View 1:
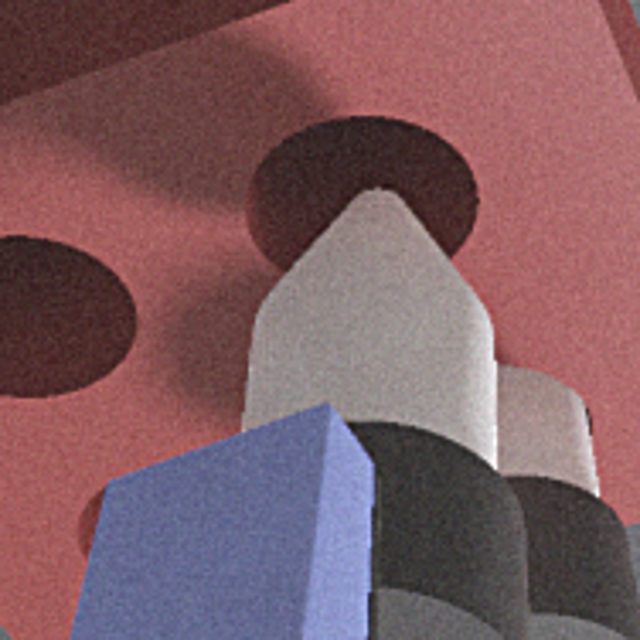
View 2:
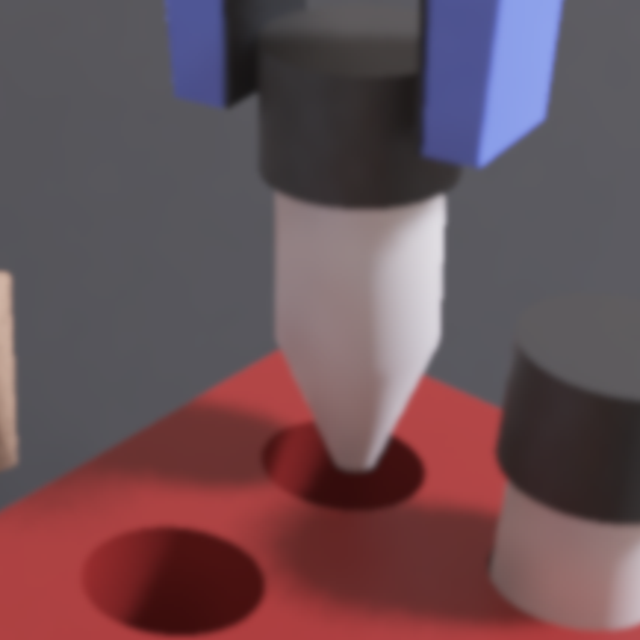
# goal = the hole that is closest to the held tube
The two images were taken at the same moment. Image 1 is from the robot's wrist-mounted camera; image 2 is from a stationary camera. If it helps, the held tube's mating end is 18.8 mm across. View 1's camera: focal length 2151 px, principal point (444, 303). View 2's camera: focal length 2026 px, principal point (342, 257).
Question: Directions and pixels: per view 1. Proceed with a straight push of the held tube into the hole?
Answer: Not yet. Tilt the held tube's back end 4° right and 4° away from the camera, pivoting on its tip. Move the held tube 1 mm left. Then slide it straight in.
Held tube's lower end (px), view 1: (378, 211)
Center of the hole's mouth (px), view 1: (362, 207)
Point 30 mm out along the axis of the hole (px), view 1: (381, 475)
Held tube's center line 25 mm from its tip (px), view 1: (370, 416)
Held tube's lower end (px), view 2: (354, 459)
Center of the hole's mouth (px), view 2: (343, 464)
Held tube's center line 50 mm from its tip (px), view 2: (362, 59)
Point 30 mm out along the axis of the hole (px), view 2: (374, 236)
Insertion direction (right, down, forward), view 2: [-0.11, 0.89, 0.45]
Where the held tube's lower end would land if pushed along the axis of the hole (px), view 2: (354, 462)
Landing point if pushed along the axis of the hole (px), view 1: (378, 208)
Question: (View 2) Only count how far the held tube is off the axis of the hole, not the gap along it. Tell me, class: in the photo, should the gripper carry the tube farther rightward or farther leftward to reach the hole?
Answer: It should carry it farther leftward.
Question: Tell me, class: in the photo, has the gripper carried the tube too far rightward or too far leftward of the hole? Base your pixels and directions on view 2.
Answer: It has carried it too far rightward.
